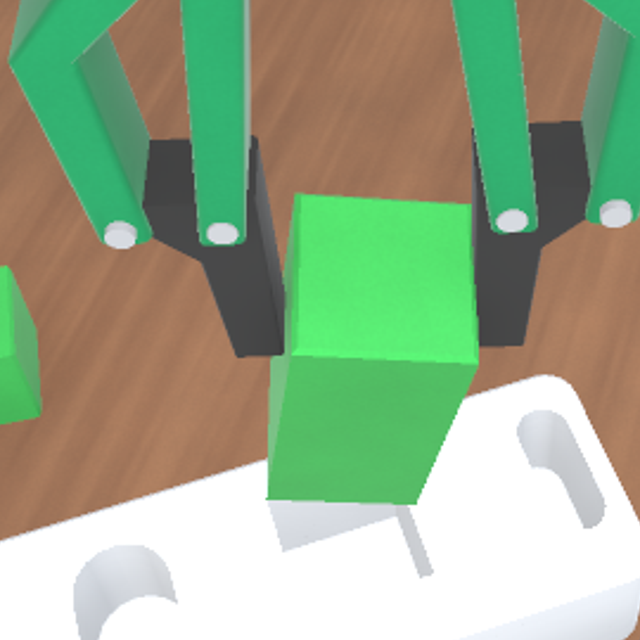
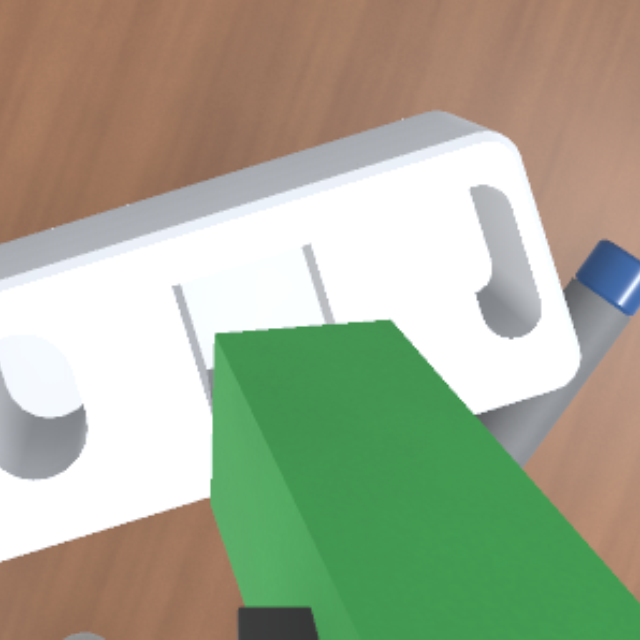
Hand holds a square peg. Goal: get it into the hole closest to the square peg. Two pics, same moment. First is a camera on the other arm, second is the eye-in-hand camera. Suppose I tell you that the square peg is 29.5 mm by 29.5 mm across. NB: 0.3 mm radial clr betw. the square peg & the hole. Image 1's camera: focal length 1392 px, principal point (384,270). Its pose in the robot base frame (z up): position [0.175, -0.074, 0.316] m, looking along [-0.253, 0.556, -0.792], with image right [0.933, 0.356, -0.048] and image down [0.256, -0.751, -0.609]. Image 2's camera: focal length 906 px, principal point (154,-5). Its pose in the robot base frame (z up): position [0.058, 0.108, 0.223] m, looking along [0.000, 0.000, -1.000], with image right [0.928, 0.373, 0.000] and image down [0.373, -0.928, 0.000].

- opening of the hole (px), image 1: (348,535)
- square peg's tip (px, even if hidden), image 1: (341,434)
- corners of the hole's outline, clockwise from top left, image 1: (265,499), (391,459), (435,574), (302,617)
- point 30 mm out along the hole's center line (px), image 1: (338,468)
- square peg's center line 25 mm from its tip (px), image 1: (355,382)
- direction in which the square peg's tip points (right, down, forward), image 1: [-0.13, 0.49, 0.86]
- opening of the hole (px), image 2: (262,334)
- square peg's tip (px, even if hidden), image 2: (299,408)
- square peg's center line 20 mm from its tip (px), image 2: (346,491)
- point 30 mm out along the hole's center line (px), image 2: (283,399)
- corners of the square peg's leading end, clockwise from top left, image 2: (218,335), (382,322), (374,476), (214,494)
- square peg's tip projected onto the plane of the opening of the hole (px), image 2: (268,321)
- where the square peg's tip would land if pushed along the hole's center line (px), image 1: (354,524)
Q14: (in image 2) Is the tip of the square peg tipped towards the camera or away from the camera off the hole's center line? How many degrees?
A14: 11° towards
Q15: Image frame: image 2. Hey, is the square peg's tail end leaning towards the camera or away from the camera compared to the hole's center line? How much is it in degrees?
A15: 11° away
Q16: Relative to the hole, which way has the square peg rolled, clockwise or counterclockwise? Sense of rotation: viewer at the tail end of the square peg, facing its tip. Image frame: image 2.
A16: clockwise
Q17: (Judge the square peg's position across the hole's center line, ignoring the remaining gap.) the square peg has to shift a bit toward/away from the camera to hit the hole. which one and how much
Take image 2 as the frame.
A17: away, 2 mm
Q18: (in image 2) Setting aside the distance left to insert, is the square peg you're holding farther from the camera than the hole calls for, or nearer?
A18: Nearer
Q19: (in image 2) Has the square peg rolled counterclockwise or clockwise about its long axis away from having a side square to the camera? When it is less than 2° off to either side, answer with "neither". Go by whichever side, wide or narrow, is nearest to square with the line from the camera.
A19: clockwise
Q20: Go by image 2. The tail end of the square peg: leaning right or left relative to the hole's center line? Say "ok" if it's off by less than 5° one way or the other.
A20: right
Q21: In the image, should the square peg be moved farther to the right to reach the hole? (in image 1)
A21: No
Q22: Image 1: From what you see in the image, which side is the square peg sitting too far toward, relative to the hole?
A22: The right
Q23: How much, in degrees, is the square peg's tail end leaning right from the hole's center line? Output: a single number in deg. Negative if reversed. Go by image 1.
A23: 9
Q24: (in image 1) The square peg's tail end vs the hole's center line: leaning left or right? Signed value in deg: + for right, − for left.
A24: 9
